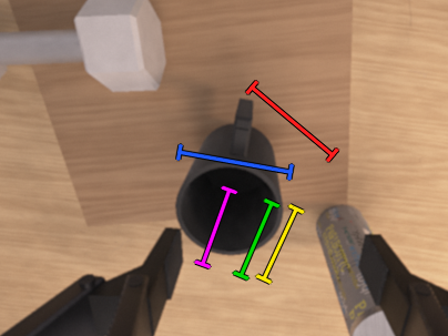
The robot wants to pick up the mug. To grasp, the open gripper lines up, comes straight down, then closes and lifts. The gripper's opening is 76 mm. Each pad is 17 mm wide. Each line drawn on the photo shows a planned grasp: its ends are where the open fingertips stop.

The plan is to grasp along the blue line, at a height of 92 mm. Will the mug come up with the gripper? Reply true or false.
false
